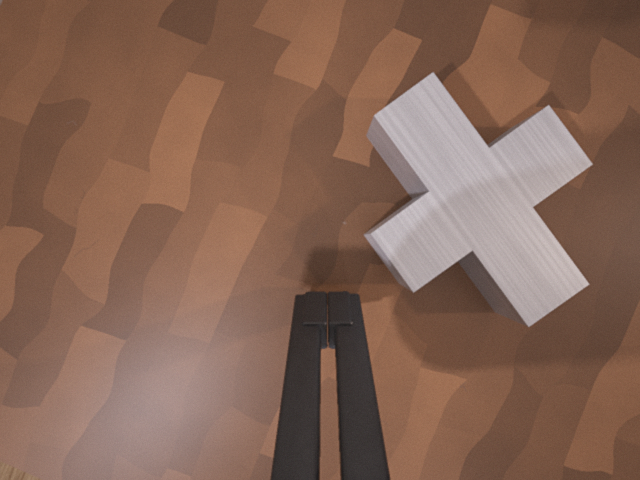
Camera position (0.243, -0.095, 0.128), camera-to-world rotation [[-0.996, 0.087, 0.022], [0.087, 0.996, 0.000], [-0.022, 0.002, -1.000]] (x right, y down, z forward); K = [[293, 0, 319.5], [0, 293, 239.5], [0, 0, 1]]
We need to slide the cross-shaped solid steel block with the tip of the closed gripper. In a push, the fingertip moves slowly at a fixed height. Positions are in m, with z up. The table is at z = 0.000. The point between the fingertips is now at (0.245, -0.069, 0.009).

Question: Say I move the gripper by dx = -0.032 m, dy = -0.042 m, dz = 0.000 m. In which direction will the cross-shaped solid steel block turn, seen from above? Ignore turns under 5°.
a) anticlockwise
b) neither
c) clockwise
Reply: c

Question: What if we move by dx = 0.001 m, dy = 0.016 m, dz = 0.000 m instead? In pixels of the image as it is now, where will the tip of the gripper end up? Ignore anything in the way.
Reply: (327, 342)

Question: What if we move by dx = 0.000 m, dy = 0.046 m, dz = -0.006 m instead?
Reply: (336, 407)

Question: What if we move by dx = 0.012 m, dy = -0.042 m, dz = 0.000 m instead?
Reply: (289, 204)

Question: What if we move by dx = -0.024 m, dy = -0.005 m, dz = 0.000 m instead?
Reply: (384, 286)
